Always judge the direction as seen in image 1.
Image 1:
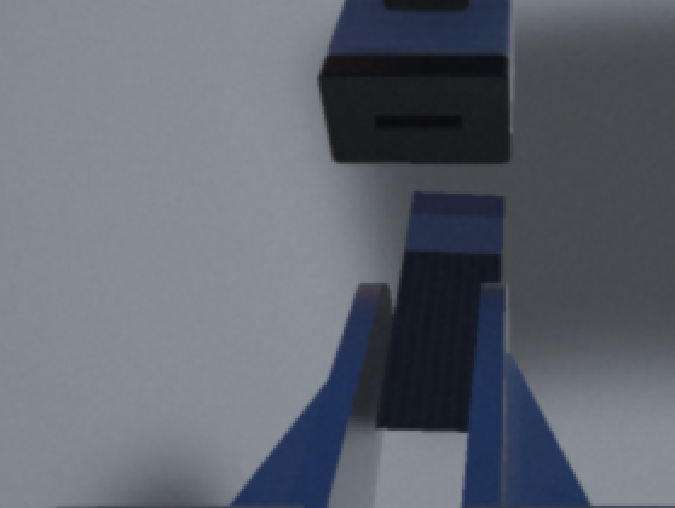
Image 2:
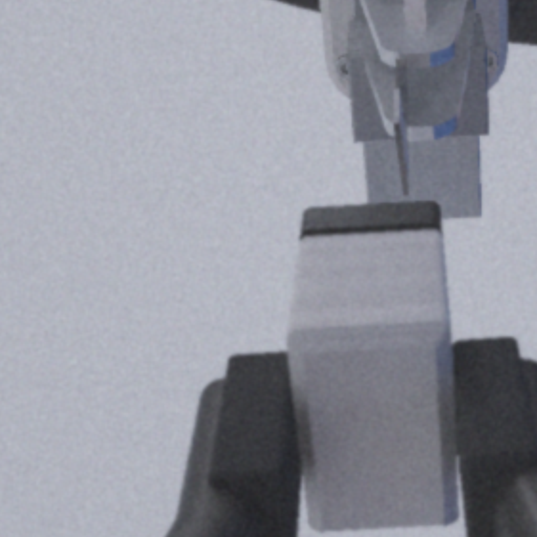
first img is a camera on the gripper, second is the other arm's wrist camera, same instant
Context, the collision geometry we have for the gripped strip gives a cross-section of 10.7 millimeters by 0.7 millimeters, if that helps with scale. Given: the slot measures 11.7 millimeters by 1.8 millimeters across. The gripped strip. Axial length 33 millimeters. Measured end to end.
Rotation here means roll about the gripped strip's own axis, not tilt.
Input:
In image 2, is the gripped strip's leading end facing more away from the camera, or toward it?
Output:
toward
